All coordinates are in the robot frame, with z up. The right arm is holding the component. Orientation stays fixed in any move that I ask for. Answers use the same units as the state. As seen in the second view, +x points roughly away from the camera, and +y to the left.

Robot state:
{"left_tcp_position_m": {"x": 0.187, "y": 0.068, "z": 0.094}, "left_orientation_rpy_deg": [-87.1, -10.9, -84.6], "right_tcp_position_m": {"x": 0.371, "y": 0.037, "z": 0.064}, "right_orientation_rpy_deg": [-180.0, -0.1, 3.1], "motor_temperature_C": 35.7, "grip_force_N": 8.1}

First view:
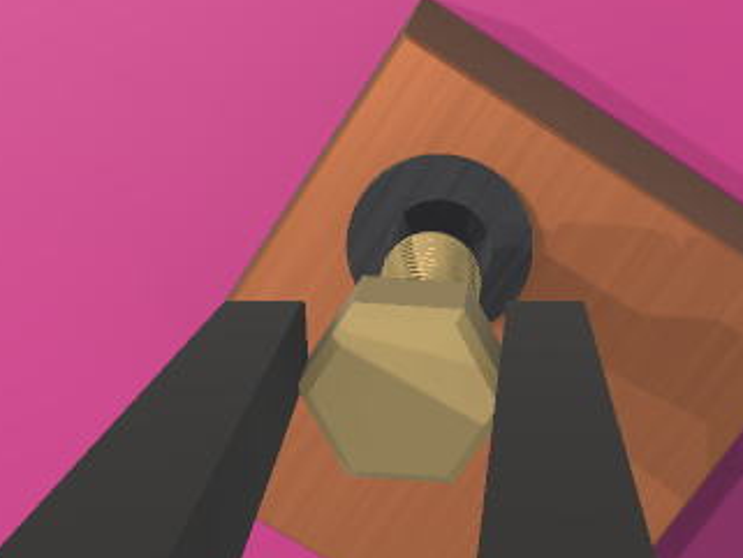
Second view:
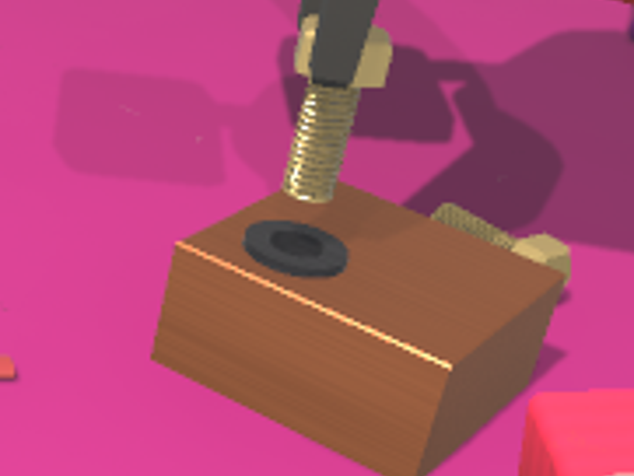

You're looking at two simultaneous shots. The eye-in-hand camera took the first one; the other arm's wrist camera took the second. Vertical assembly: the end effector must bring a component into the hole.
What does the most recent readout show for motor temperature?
35.7 C

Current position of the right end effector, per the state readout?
{"x": 0.371, "y": 0.037, "z": 0.064}
